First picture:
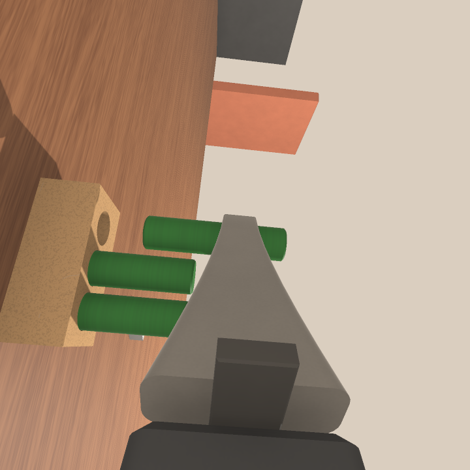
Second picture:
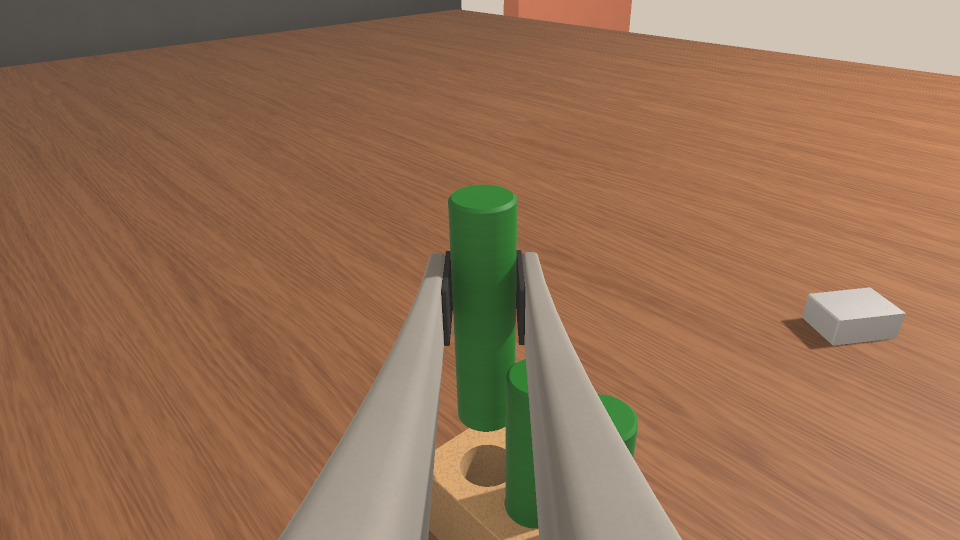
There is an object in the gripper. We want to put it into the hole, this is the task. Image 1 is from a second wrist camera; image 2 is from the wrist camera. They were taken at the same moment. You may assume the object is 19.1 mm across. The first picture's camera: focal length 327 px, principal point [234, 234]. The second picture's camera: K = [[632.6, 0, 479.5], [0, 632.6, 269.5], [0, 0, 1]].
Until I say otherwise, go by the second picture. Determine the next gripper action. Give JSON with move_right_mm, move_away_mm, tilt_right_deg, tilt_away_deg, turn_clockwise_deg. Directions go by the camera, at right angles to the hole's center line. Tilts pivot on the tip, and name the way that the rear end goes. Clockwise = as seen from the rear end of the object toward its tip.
{"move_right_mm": 0.1, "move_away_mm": 0.0, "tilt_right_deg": 0, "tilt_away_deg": 0, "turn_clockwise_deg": 0}
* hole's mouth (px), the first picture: [103, 228]
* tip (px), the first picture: [146, 232]
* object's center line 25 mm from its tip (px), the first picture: [190, 236]
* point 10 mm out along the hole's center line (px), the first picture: [121, 230]
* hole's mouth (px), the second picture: [487, 465]
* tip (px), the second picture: [486, 413]
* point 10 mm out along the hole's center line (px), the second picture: [487, 444]
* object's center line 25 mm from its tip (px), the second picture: [485, 353]
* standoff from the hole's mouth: 23.8 mm
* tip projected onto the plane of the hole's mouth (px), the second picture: [487, 464]
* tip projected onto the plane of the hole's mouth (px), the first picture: [103, 228]
